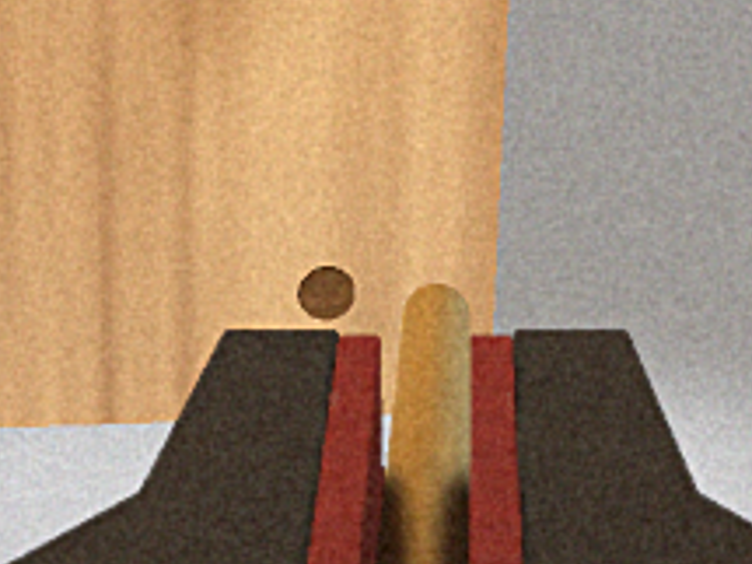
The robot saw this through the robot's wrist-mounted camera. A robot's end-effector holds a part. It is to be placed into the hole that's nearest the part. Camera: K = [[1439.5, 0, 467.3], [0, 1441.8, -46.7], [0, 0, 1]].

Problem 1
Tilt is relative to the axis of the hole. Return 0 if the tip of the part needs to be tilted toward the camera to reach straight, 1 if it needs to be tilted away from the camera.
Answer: 0

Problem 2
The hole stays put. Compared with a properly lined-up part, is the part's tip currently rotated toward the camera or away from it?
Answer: The tip is rotated 4° away from the camera.

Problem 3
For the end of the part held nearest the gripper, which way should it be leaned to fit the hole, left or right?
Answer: right

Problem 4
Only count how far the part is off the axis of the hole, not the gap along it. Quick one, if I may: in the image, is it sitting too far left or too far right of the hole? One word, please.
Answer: right

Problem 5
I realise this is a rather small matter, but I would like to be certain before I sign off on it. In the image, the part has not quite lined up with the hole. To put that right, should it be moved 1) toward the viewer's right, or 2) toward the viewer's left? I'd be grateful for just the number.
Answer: 2

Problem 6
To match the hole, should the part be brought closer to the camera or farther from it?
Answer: Farther

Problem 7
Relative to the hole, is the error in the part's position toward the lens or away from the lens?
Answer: Toward the lens
